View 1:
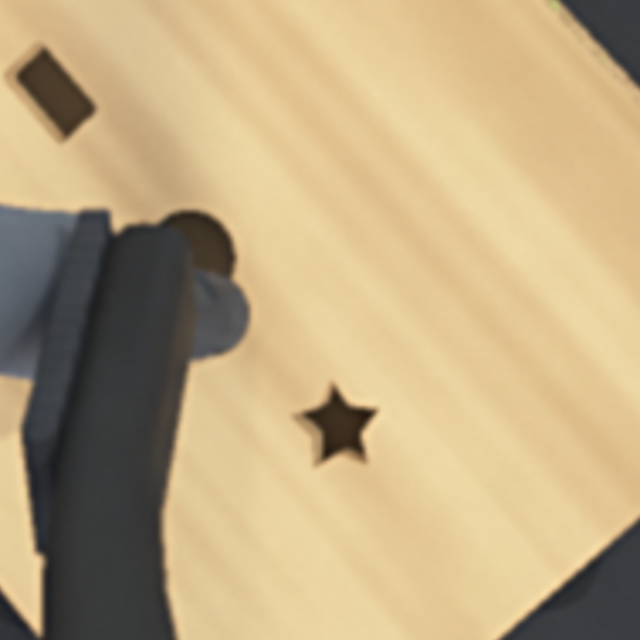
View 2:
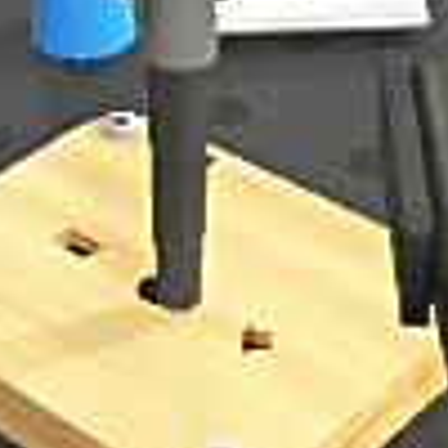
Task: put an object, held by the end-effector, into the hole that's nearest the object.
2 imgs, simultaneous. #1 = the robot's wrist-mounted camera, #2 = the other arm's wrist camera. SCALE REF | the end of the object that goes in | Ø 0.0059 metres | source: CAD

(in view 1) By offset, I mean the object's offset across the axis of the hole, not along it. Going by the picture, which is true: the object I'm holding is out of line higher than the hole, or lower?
lower

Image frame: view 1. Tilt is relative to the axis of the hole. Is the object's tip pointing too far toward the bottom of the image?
Yes

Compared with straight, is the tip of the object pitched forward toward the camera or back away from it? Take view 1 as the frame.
The tip is pitched back away from the camera.

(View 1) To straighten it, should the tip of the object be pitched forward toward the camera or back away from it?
The tip should be pitched forward toward the camera.

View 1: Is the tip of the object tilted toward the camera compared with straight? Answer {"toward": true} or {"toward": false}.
{"toward": false}
